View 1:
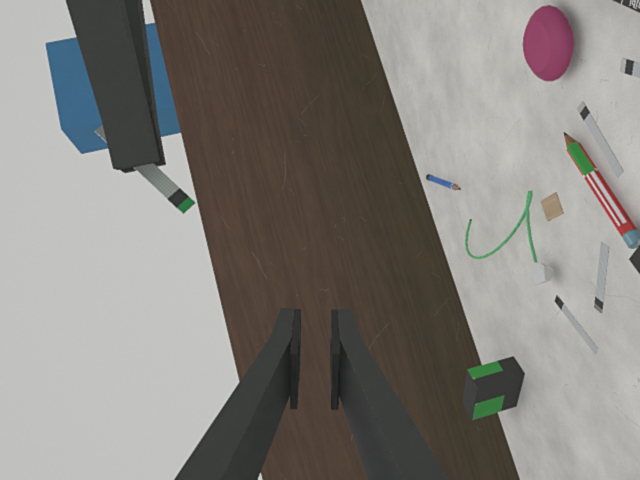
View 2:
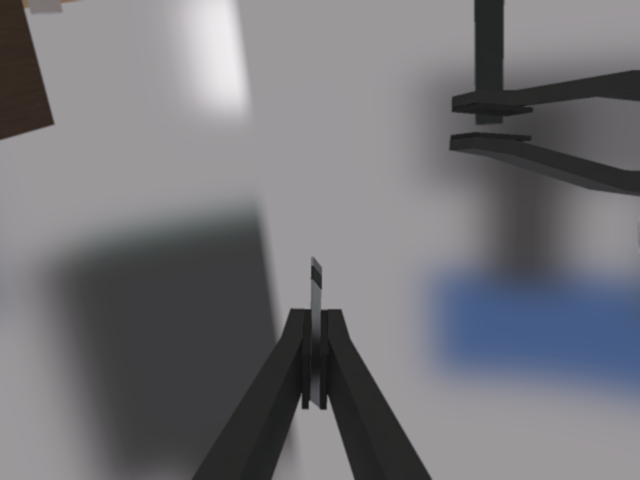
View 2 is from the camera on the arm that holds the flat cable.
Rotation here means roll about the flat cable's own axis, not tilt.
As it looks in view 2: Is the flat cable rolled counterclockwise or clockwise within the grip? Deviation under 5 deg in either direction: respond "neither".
counterclockwise
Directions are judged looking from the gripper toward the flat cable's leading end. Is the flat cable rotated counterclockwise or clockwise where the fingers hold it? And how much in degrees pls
counterclockwise, 24.0 deg
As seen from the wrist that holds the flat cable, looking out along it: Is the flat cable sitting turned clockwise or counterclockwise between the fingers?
counterclockwise
